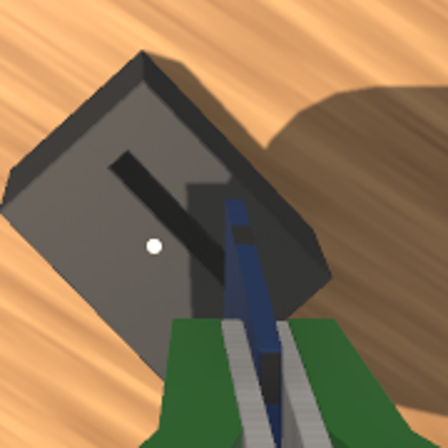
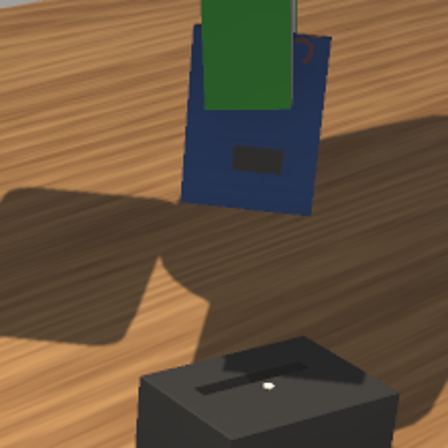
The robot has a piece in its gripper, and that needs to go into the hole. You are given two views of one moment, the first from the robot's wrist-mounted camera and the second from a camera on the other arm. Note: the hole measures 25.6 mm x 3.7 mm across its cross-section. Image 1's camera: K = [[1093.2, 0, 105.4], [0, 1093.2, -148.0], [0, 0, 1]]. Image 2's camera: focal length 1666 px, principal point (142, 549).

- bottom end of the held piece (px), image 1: (233, 299)
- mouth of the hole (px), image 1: (179, 222)
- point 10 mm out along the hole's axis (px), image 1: (182, 254)
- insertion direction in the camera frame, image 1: [0.02, -0.09, 1.00]
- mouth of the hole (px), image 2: (252, 376)
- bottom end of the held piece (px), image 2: (245, 207)
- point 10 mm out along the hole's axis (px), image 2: (257, 328)
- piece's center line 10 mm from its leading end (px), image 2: (250, 154)
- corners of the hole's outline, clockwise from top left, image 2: (192, 386), (298, 359), (310, 367), (204, 394)
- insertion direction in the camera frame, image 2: [-0.06, 0.85, 0.52]
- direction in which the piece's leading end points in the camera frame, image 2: [-0.06, 0.85, 0.52]
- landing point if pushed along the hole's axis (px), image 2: (230, 363)
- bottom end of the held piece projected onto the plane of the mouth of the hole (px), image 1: (212, 191)

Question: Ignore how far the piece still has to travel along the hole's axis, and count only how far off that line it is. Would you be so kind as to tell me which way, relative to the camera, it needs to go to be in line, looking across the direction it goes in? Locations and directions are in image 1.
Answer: Away from the camera

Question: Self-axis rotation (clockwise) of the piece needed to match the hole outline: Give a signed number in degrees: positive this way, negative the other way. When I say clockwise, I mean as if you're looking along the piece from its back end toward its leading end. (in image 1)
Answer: -43

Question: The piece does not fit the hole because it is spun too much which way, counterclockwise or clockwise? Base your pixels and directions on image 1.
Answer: clockwise
